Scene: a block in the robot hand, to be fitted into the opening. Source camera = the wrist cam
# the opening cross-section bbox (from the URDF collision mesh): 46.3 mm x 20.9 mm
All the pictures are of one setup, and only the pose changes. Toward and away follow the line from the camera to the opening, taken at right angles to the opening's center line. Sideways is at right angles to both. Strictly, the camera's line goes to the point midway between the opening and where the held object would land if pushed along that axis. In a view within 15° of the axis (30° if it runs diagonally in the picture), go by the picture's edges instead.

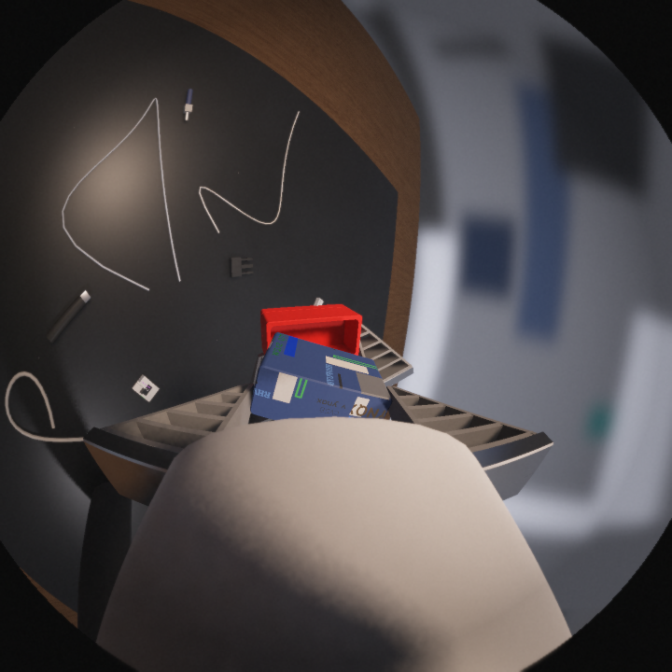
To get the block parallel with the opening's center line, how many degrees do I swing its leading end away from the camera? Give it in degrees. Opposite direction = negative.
-13
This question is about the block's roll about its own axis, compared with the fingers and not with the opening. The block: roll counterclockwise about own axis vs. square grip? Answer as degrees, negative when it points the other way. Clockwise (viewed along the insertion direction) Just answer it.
-16
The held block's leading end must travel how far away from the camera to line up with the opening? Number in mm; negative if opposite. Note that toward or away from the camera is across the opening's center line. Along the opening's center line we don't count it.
0

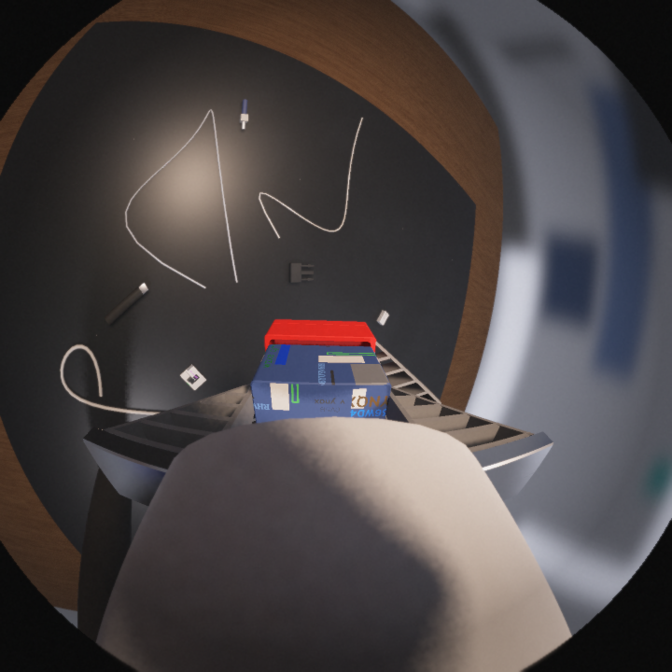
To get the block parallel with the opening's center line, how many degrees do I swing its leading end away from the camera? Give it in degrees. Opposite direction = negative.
0
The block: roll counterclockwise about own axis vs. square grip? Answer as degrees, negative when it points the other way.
0
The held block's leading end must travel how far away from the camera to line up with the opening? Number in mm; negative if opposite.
0

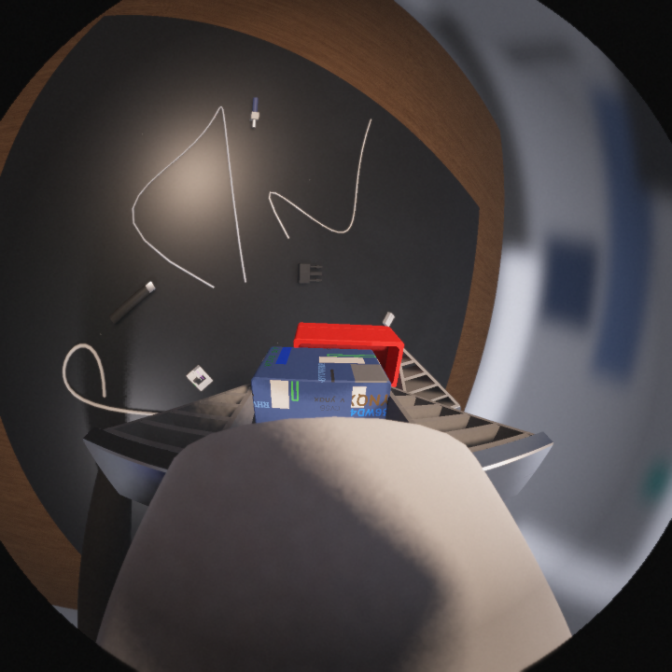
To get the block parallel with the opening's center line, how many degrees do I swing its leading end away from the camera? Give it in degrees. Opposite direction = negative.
-4
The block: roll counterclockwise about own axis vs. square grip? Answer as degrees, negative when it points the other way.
0
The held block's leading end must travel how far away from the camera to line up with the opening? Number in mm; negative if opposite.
2

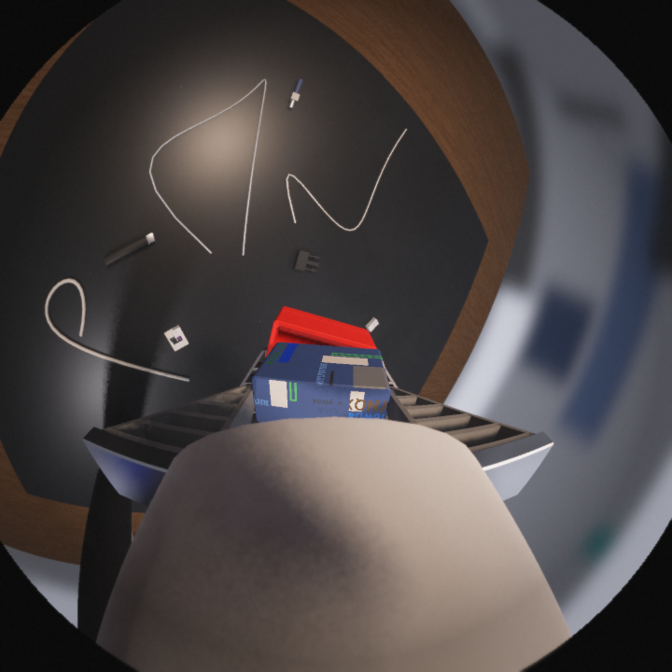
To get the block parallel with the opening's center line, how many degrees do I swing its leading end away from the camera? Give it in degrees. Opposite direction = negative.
-2
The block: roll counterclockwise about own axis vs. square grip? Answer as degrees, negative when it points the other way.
0
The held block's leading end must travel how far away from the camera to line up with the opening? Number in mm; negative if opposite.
0

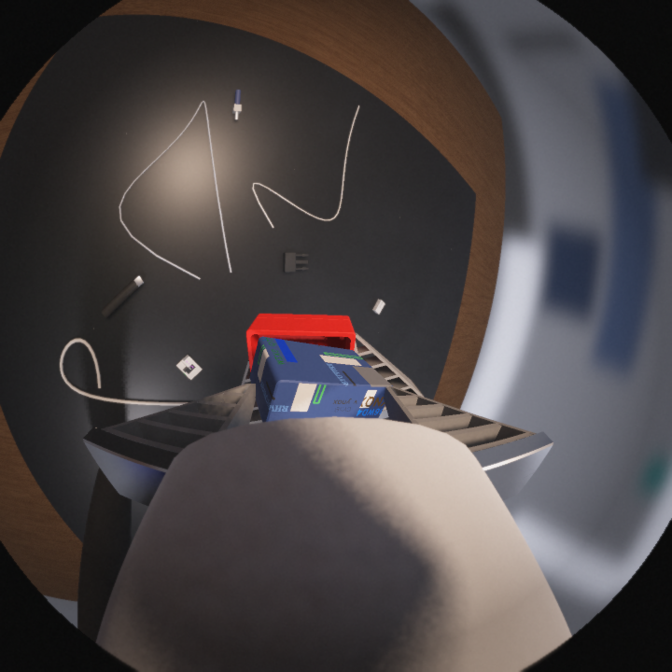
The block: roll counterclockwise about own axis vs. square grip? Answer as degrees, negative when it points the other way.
-18
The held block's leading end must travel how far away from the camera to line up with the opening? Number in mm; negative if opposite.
1

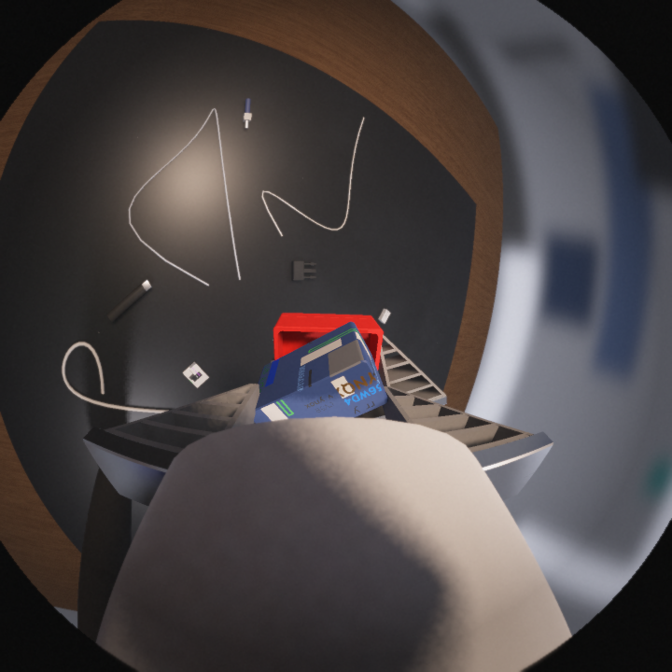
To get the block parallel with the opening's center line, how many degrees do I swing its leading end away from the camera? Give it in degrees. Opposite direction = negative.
5
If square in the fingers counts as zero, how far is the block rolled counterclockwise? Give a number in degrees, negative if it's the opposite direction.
32
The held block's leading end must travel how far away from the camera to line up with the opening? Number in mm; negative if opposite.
-1

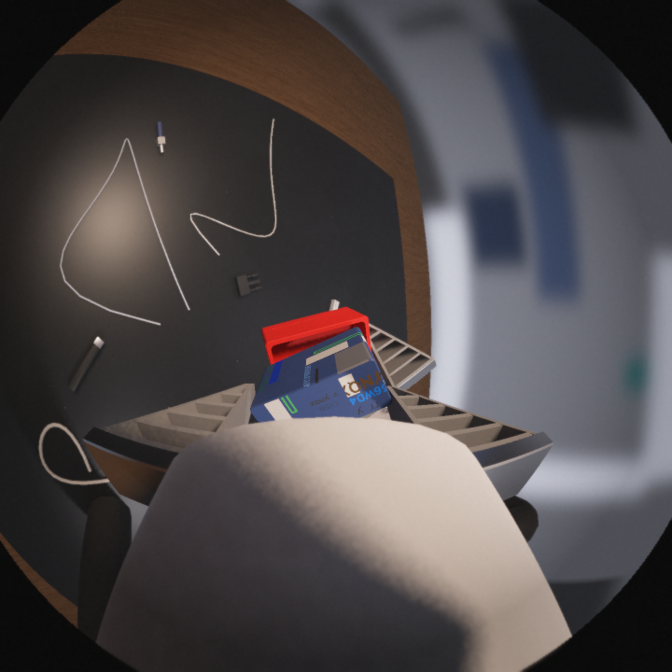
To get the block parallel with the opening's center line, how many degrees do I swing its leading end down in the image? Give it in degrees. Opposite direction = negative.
2
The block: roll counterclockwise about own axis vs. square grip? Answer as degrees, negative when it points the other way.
27
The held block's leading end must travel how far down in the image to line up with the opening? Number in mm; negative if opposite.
-3

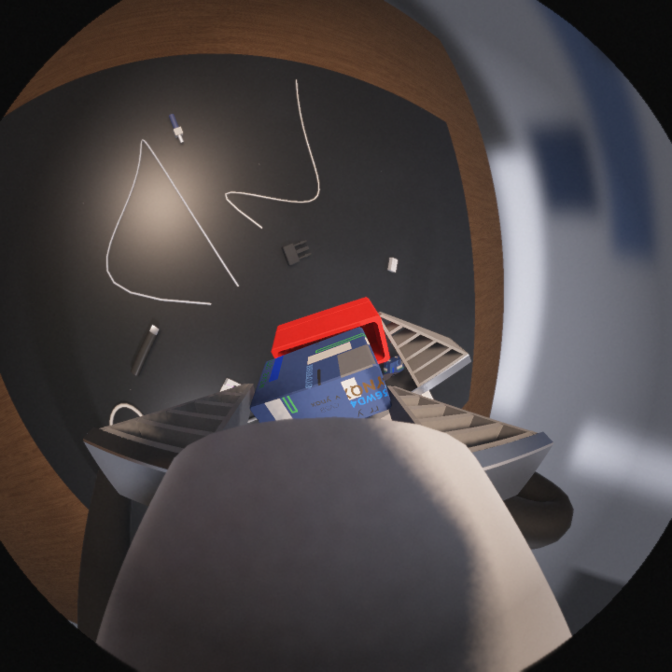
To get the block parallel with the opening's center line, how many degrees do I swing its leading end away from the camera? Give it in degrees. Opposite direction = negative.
-5
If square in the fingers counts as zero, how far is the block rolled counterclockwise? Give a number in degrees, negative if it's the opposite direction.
24
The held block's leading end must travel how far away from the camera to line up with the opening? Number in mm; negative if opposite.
-1
